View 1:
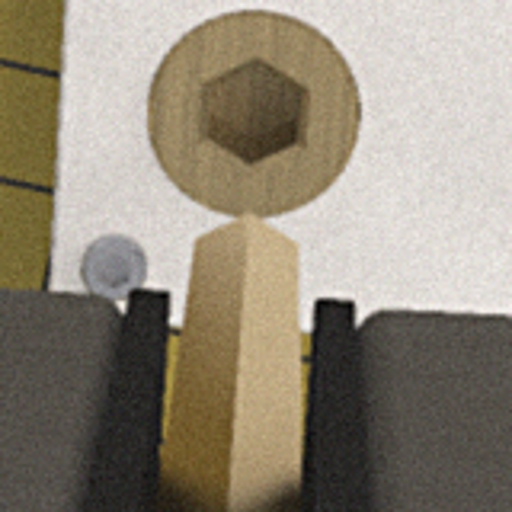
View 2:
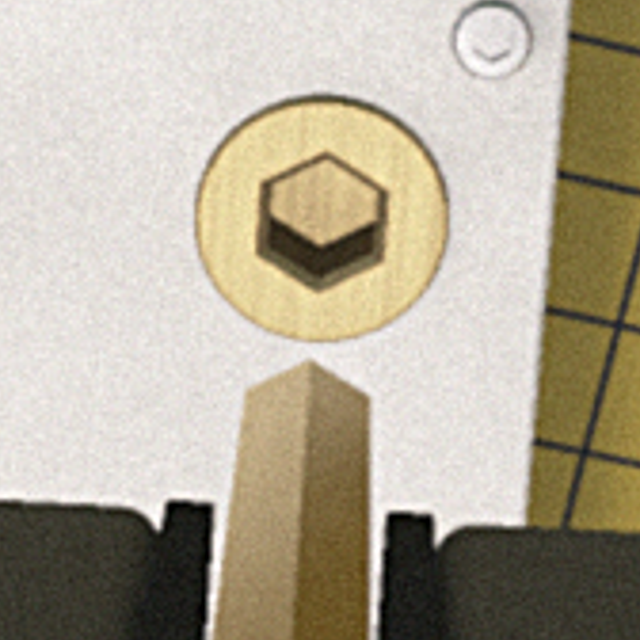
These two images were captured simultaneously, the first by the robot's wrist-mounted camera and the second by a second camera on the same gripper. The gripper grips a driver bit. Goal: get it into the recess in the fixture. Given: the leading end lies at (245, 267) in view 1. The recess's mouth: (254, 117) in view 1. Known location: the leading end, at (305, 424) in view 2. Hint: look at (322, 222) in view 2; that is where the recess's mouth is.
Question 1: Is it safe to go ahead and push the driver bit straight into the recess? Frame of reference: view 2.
Yes. It's lined up and straight, so guide it straight in.
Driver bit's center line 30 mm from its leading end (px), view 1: (233, 440)
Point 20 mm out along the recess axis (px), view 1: (249, 182)
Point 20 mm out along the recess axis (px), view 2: (316, 306)
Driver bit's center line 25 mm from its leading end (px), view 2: (293, 602)
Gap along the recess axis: 41.6 mm
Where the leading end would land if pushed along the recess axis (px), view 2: (319, 226)
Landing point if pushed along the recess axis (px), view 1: (256, 114)
